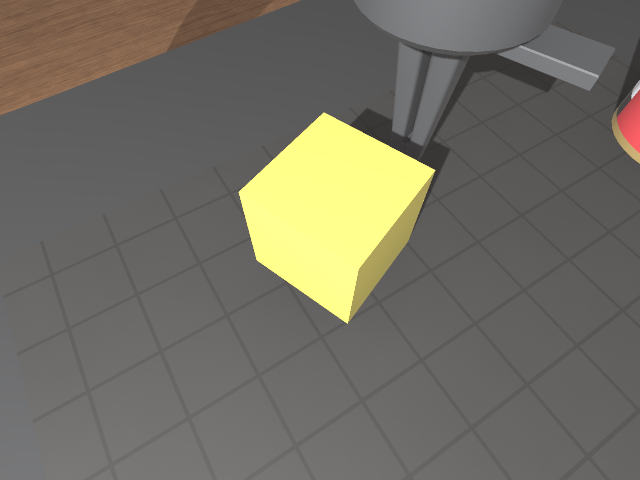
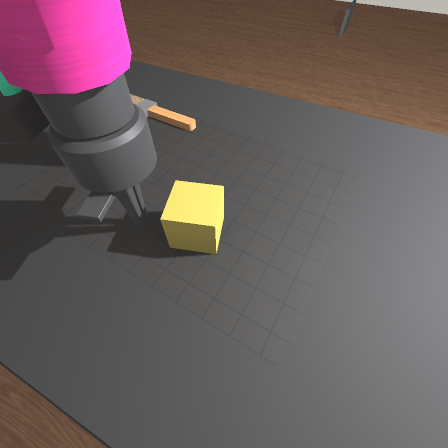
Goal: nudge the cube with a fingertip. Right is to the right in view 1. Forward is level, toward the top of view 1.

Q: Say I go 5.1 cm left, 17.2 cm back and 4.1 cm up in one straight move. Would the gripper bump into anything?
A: Yes
